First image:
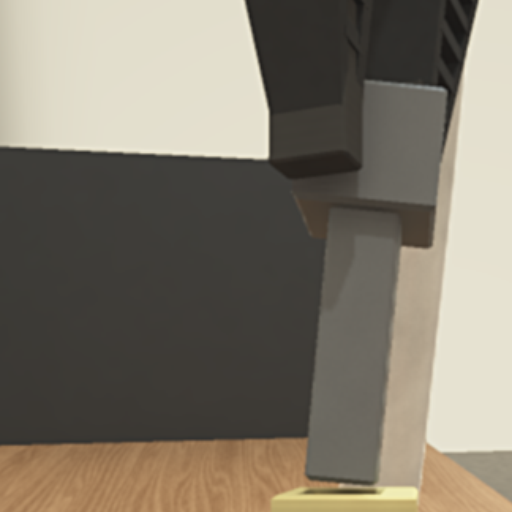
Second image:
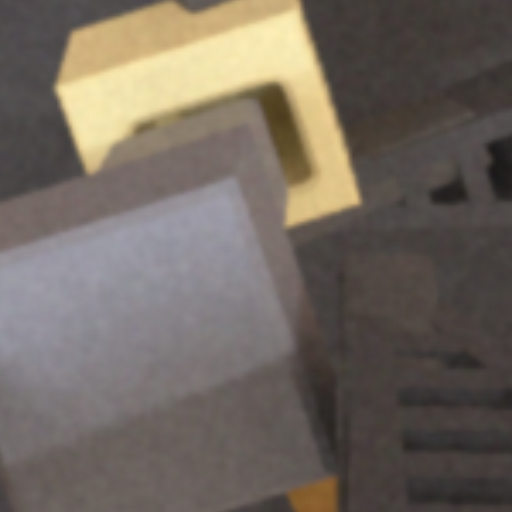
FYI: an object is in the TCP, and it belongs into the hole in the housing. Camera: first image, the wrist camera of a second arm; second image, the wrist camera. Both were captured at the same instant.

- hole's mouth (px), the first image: (343, 491)
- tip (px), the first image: (342, 483)
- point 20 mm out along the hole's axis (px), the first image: (342, 391)
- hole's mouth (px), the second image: (223, 155)
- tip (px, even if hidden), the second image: (200, 169)
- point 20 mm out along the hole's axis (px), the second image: (225, 207)
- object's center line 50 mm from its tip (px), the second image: (162, 288)
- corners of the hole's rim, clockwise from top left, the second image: (130, 128), (281, 80), (315, 182), (166, 230)
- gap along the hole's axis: 1.5 mm
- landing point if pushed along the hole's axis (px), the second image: (200, 166)
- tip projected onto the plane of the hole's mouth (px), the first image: (343, 490)

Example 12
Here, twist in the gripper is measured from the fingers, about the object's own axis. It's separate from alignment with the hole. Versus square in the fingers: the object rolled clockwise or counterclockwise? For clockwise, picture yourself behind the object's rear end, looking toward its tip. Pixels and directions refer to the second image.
counterclockwise

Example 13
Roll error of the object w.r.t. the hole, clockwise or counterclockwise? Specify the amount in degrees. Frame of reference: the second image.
counterclockwise, 1°

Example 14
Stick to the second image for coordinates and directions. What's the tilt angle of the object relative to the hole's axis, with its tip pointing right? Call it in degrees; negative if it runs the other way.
+4

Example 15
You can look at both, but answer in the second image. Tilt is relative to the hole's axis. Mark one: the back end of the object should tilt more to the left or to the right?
right

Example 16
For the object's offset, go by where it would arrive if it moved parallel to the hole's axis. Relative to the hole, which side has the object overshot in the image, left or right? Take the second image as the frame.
Left

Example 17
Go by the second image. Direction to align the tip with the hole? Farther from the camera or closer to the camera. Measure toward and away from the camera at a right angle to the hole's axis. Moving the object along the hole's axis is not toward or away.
closer

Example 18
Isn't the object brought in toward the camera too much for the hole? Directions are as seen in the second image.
No

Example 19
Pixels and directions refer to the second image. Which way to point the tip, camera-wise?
Toward the camera.

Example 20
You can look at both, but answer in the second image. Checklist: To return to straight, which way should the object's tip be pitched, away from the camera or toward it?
The tip should be pitched 4° toward the camera.
